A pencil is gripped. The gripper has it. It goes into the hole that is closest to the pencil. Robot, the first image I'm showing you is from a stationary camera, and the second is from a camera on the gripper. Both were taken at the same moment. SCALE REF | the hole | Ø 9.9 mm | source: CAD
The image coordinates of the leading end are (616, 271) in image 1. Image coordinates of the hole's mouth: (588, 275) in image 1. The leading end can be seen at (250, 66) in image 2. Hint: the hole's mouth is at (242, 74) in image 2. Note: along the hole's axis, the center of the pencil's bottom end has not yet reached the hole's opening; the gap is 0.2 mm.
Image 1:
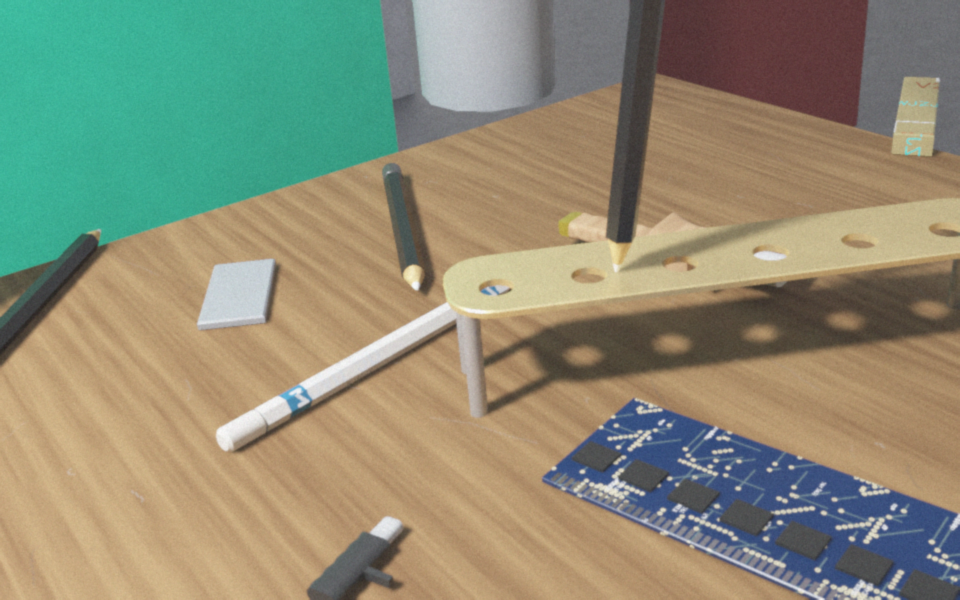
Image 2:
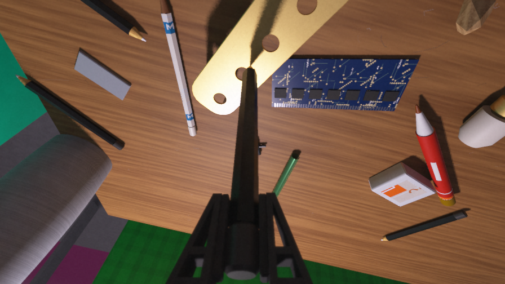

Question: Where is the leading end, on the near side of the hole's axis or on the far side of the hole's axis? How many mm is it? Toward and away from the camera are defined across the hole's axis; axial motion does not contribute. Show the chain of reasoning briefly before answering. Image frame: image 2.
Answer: Image 2: leading end at (250, 66), hole at (242, 74)
Image 1: leading end at (616, 271), hole at (588, 275)
Let g be the gap along the axis, d the offset away from image 2's camera, and s the offset to the right in image 2
s ≈ 2.9 mm
In image 2 it looks -6.3 mm out along the axis: 0.48 g + 0.87 d - 0.02 s = -6.3
In image 1 it looks 0.9 mm out along the axis: 0.89 g - 0.25 d - 0.38 s = 0.9
Solving: g = 0.2 mm, d = -7.3 mm
Answer: 7.3 mm to the near side
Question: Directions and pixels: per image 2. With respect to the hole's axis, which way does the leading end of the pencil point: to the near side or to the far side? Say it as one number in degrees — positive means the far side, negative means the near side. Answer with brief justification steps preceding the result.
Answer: Leading end at (250, 66)
50 mm back along its center line: (248, 114)
If it were straight, that would be at (234, 116)
The difference has a component of 5.6 px to the near side
At about 1.77 px/mm, that's 5.6 / 1.77 = 3.2 mm
Its rear end leans asin(3.2 / 50) = 4° that way, so its leading end points to the far side
Answer: +4
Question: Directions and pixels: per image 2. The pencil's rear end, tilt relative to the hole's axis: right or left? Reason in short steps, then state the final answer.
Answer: Leading end at (250, 66)
50 mm back along its center line: (248, 114)
If it were straight, that would be at (234, 116)
The difference has a component of 12.6 px right
At about 2.27 px/mm, that's 12.6 / 2.27 = 5.6 mm
Its rear end leans asin(5.6 / 50) = 6° that way, so its leading end points left
Answer: right
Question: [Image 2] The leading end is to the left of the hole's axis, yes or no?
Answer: no
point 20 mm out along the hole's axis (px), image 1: (586, 208)
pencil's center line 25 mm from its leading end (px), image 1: (626, 189)
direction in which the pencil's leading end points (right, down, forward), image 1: [-0.03, 0.85, 0.53]
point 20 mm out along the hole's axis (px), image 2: (236, 91)
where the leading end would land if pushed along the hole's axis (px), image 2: (250, 65)
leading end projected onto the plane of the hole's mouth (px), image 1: (616, 271)
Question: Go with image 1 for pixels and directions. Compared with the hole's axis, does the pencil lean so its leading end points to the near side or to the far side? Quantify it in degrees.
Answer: 3° to the far side
